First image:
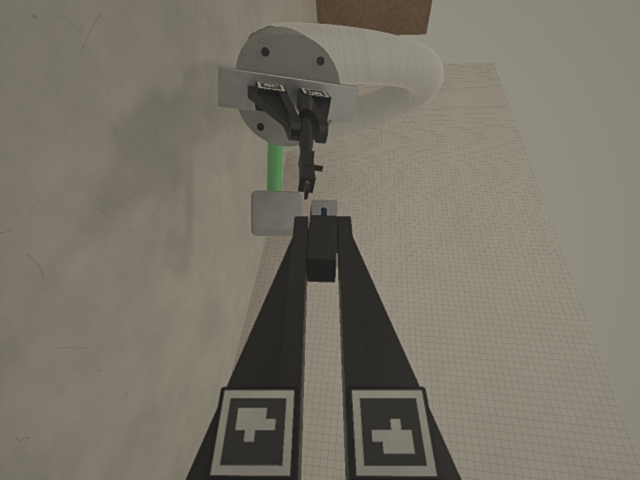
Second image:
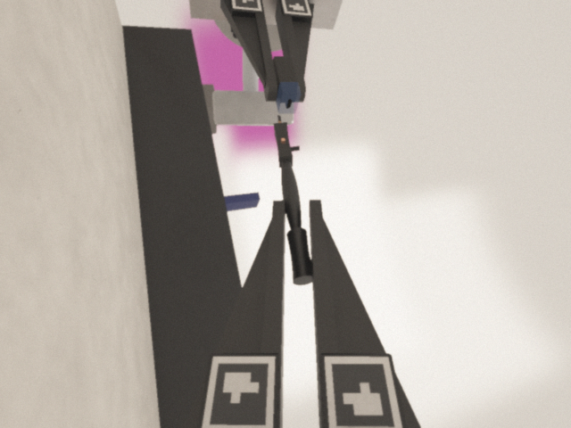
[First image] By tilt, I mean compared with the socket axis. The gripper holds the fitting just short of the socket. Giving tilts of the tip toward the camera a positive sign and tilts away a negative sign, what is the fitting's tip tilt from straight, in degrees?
+4.7°
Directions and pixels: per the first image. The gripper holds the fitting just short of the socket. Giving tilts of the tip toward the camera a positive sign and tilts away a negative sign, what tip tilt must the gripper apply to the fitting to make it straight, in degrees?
-4.7°
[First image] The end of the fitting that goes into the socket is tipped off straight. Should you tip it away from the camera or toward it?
away
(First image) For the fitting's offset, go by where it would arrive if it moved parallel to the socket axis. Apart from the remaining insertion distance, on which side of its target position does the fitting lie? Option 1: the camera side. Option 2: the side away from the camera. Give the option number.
2
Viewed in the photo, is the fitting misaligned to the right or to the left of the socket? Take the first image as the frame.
Left
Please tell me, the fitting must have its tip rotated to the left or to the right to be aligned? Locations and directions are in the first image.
To the left.
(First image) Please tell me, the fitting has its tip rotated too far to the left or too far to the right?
Too far to the right.
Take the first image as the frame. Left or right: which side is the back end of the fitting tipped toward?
Left
